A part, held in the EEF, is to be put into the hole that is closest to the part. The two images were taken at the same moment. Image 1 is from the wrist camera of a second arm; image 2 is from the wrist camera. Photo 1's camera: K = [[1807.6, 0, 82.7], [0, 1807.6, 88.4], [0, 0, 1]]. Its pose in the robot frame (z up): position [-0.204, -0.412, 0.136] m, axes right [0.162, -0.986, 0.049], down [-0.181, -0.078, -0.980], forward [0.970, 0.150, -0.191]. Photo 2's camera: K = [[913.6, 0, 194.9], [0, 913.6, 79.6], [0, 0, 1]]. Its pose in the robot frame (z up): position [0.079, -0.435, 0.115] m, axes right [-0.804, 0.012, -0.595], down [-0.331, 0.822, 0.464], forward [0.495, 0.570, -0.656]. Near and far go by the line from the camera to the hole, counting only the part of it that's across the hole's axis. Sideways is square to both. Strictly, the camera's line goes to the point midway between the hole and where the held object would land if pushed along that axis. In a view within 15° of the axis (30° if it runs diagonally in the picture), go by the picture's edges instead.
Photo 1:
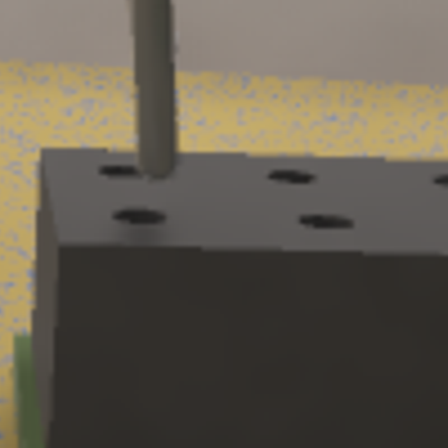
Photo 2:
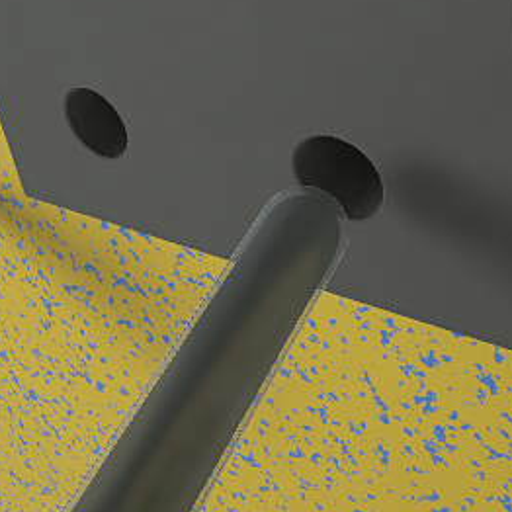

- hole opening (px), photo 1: (139, 216)
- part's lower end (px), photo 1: (159, 182)
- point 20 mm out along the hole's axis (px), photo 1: (146, 107)
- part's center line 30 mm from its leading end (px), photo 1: (152, 20)
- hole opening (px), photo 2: (336, 180)
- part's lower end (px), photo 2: (321, 201)
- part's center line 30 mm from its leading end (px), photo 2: (149, 482)
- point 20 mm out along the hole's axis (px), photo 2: (221, 305)
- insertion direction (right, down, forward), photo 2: [0.60, -0.46, 0.66]
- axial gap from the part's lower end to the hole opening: 6.9 mm
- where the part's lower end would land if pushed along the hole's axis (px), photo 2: (357, 162)
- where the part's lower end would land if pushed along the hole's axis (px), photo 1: (156, 220)
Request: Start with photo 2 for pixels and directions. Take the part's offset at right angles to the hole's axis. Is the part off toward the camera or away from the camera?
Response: toward the camera
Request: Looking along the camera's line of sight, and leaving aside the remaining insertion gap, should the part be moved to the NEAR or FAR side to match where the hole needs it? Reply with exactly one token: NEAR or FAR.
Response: FAR
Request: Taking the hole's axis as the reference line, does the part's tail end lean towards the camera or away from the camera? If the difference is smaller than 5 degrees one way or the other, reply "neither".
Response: neither
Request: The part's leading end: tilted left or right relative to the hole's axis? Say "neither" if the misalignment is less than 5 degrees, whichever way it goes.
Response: left
